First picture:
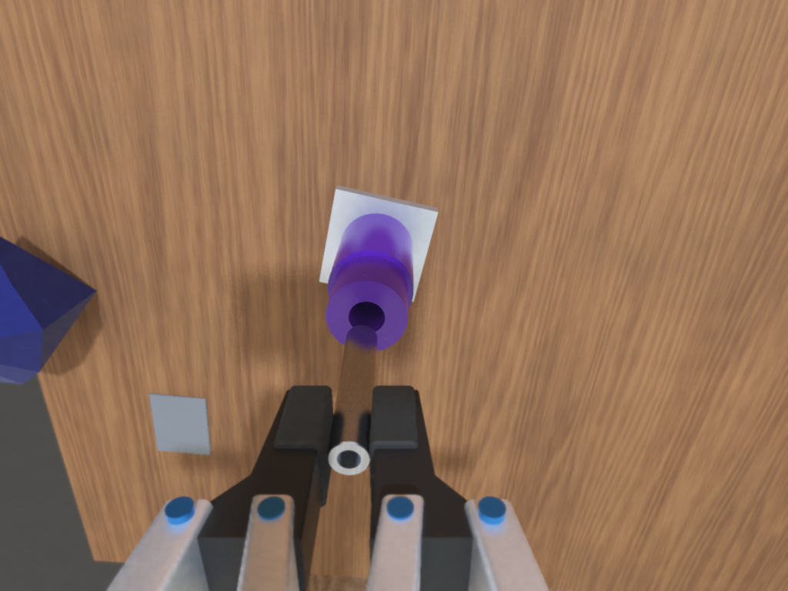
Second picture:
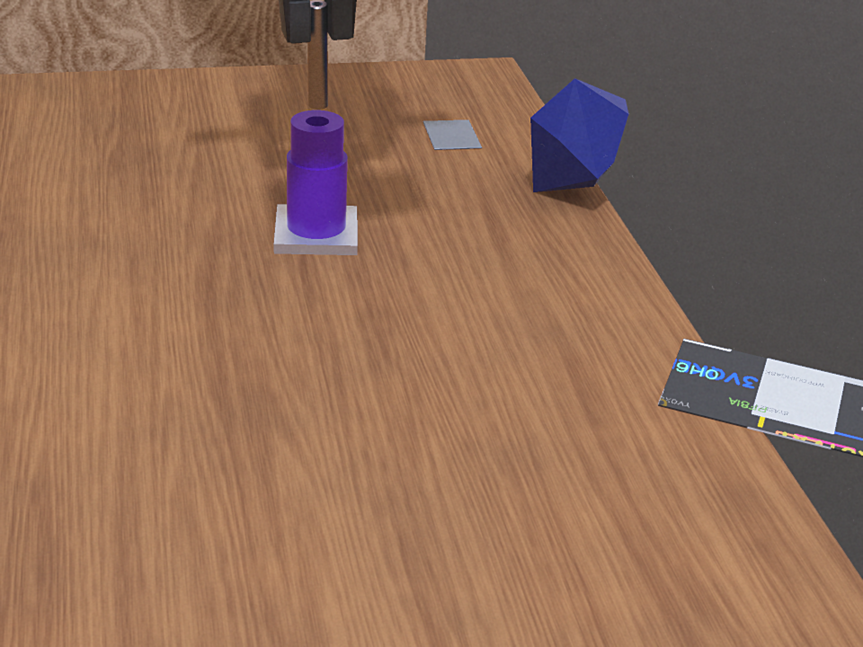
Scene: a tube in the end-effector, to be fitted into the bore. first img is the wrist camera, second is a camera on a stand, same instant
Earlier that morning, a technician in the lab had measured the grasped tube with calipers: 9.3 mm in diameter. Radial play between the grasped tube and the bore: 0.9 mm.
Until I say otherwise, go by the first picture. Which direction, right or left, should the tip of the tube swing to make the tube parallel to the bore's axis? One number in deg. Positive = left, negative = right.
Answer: -1.2

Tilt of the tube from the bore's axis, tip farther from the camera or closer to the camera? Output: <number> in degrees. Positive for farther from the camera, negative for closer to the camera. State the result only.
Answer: 1.7

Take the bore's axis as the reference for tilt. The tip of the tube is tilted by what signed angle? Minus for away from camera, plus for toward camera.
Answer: -1.7°

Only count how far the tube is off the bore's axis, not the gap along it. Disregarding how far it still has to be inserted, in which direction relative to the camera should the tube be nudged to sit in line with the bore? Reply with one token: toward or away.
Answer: toward

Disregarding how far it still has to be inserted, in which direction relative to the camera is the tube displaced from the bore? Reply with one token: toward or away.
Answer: away

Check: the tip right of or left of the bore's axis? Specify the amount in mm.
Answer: left, 1 mm

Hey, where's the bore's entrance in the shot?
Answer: (366, 317)

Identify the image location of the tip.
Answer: (361, 338)

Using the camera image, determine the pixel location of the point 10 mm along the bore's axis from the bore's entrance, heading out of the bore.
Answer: (364, 335)

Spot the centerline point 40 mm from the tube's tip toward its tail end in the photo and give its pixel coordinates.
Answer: (352, 428)

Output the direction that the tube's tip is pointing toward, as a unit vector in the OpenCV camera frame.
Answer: [0.00, -0.44, 0.90]

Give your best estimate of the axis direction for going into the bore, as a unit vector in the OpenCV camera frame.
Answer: [0.02, -0.46, 0.89]

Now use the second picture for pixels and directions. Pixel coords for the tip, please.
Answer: (318, 105)

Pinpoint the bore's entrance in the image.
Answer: (317, 121)

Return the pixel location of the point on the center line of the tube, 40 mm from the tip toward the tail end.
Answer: (317, 24)

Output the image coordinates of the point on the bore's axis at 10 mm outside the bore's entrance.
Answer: (317, 101)

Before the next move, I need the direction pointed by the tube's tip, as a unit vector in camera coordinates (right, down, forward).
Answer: [-0.04, 0.82, 0.57]

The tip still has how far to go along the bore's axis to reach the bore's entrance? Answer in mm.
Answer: 7 mm

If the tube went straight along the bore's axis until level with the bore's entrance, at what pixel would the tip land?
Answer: (318, 118)

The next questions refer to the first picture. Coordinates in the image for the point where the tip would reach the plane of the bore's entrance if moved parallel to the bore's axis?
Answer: (363, 327)

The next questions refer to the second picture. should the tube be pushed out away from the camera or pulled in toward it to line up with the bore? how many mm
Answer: pulled in toward the camera, 4 mm
